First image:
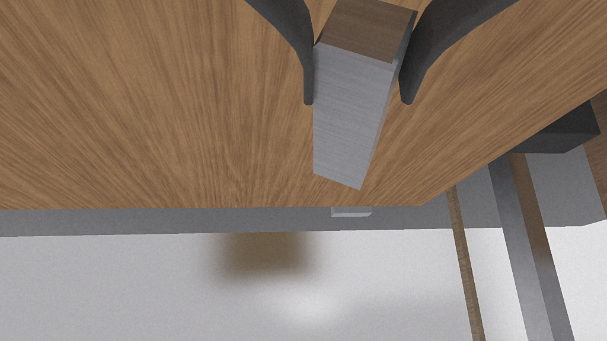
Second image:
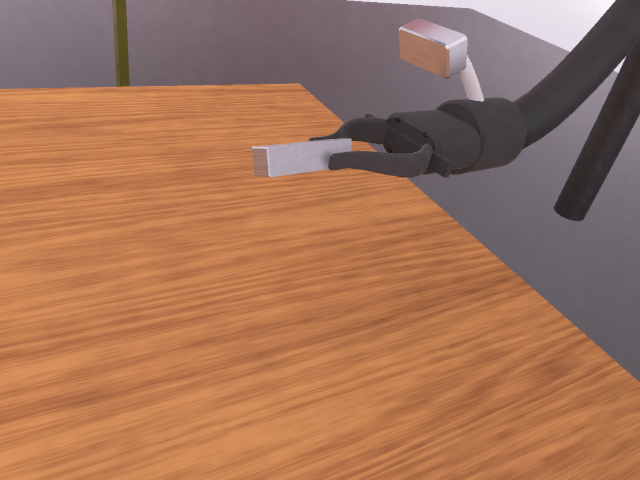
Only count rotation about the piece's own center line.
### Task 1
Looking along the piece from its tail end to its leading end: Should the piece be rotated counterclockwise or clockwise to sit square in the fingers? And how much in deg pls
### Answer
counterclockwise, 23°
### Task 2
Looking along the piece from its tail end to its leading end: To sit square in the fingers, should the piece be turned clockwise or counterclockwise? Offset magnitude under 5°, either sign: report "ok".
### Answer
counterclockwise
